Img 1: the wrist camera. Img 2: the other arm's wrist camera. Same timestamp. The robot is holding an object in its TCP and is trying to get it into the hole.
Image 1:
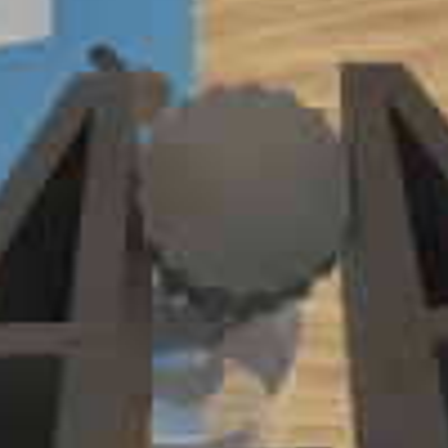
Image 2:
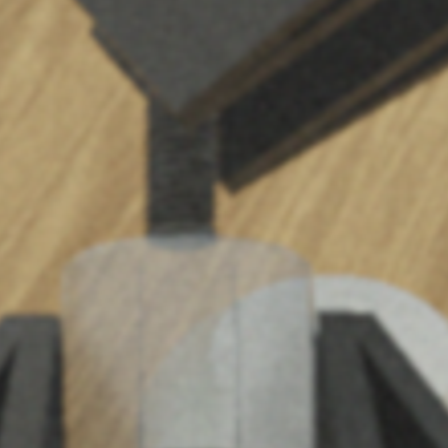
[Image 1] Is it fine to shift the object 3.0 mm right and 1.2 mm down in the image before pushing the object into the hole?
Not yet. That move goes the wrong way. Swing the object's back end 2° left, pivoting on its leading end. Shift the object 3.0 mm left and 1.2 mm down in the image. Then guide it straight in.
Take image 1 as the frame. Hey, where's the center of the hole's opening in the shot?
[179, 322]
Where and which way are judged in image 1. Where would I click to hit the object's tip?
[226, 293]
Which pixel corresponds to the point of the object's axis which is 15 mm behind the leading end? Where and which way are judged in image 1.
[238, 224]
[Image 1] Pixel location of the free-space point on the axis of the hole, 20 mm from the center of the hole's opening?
[171, 233]
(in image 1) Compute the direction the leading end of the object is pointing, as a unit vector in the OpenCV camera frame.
[-0.04, 0.31, 0.95]
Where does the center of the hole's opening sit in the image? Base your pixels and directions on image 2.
[187, 269]
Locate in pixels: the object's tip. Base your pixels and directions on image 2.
[180, 240]
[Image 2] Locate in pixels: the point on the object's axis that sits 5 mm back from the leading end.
[180, 169]
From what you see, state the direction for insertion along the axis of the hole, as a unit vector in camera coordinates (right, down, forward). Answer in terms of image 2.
[0.01, 0.98, -0.21]
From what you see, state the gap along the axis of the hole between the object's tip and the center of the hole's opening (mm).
2.9
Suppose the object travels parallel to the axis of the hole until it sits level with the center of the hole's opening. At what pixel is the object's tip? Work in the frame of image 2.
[181, 283]
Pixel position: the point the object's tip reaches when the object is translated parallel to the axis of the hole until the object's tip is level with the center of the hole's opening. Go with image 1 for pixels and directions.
[226, 304]
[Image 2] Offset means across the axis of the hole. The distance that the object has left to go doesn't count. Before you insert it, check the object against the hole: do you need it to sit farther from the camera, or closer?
Closer
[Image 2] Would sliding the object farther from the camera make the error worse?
Yes
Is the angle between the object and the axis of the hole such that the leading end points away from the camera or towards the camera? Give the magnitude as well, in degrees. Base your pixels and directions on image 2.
2° towards
